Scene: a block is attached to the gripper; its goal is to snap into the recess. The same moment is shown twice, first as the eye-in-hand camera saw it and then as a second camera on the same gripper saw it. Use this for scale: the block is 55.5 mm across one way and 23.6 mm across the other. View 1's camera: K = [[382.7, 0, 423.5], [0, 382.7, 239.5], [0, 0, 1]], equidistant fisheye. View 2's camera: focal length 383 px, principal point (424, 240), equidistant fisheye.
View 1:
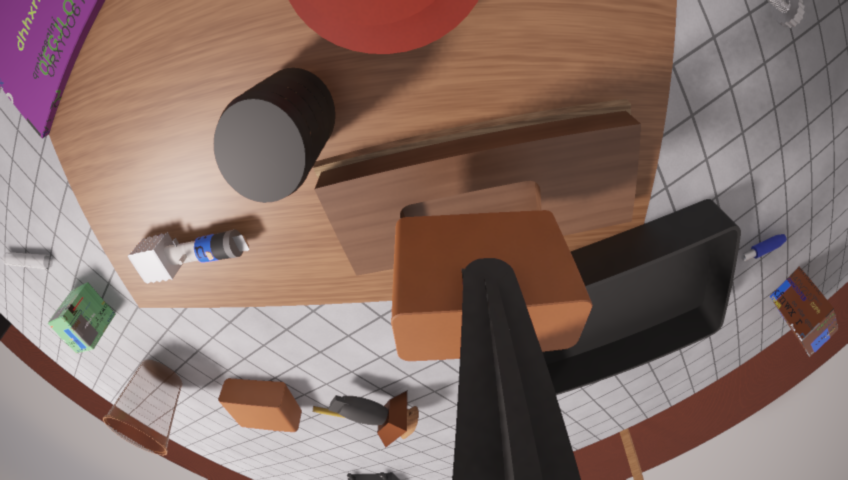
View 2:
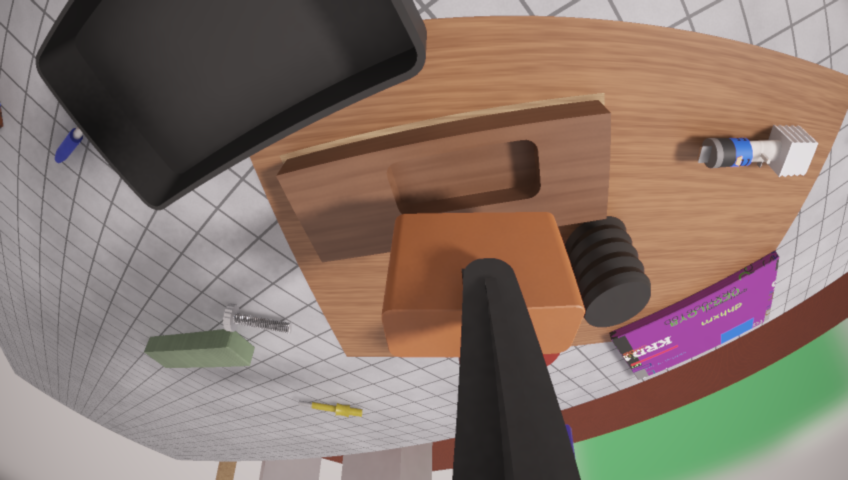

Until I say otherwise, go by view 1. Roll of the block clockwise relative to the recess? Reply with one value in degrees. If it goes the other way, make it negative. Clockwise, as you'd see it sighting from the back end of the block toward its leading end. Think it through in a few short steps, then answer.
Across its leading end, its midline runs from (397, 243) to (550, 235)
Matched to the recess, that would run from (400, 254) to (551, 224)
So it's rolled about 10° clockwise
Answer: 10

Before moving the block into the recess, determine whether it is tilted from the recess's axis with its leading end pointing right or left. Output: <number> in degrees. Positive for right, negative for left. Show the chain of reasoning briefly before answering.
Leading end at (475, 239)
10 mm back along its center line: (479, 258)
If it were straight, that would be at (479, 258)
The difference has a component of 0.0 px left
At about 2.96 px/mm, that's 0.0 / 2.96 = 0.0 mm
Its back end leans asin(0.0 / 10) = 0° that way
Answer: 0

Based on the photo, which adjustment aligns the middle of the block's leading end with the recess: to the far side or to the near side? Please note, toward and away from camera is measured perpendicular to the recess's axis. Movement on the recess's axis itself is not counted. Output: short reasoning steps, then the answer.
View 1: leading end at (475, 239), recess at (473, 218)
View 2: leading end at (475, 238), recess at (465, 180)
Let g be the gap along the axis, d the offset away from view 1's camera, and s the offset to the right in view 1
s ≈ -0.6 mm
In view 1 it looks 7.4 mm out along the axis: 0.62 g + 0.79 d = 7.4
In view 2 it looks 20.8 mm out along the axis: 0.53 g - 0.84 d + 0.08 s = 20.8
Solving: g = 24.1 mm, d = -9.6 mm
Answer: far side

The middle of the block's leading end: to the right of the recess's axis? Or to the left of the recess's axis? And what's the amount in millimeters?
0.6 mm left
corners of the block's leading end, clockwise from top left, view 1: (394, 217), (555, 209), (545, 258), (401, 267)
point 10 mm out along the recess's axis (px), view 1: (476, 233)
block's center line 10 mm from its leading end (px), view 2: (476, 258)
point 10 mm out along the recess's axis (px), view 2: (466, 194)
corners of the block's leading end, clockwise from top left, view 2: (394, 213), (555, 211), (545, 260), (400, 263)
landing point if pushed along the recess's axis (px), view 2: (471, 199)
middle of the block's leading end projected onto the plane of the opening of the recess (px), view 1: (468, 201)

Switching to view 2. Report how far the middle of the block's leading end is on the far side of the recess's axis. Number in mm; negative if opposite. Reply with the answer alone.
9.4
